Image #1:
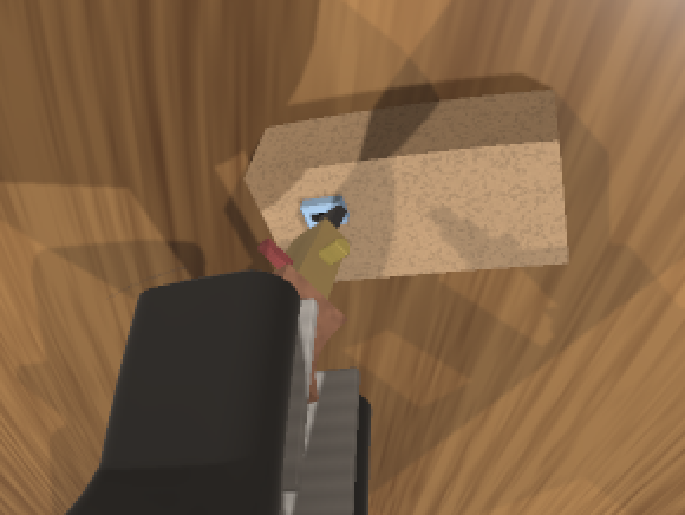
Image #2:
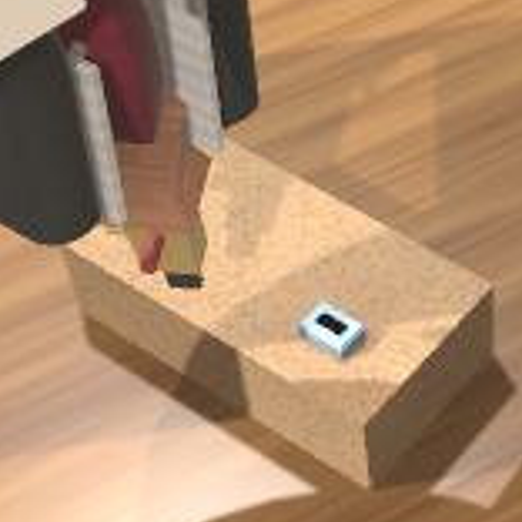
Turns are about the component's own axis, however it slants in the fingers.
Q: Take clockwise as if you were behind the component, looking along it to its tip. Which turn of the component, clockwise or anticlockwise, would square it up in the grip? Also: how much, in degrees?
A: Clockwise, 29 degrees
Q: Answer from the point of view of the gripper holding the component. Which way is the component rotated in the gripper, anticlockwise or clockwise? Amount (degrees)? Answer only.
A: Anticlockwise, 29 degrees
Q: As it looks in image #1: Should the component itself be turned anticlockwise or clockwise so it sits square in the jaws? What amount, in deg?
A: Clockwise, 29 degrees
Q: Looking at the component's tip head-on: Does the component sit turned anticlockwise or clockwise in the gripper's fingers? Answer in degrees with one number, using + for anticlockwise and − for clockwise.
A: -29
